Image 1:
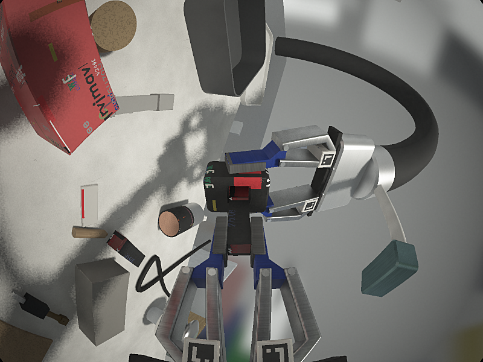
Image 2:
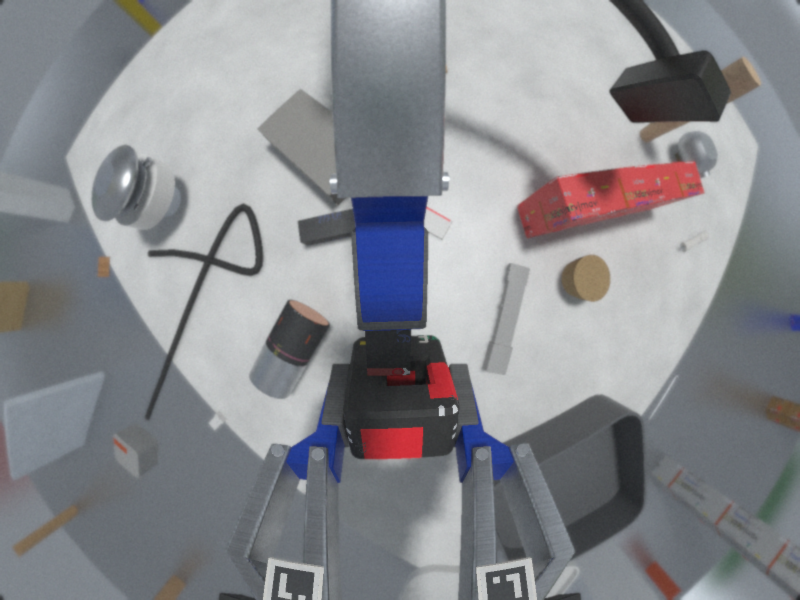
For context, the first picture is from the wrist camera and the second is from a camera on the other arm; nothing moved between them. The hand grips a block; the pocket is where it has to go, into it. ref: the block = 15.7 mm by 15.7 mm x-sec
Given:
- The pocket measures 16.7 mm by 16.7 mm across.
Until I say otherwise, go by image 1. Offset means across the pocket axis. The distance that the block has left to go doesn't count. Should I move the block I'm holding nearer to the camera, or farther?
I should move it nearer.
